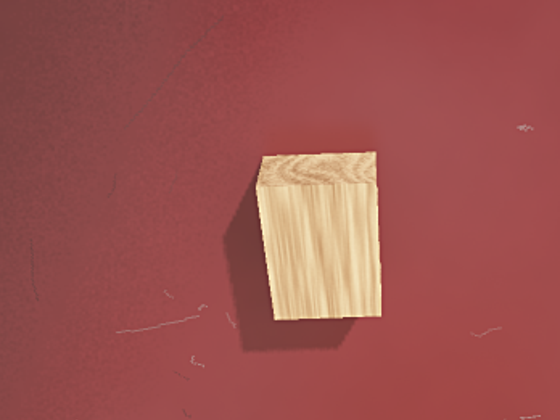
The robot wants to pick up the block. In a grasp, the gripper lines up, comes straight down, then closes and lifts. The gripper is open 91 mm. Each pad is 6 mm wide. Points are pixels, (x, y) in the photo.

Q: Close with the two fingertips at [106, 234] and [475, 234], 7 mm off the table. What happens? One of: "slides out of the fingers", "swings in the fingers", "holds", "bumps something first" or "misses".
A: holds
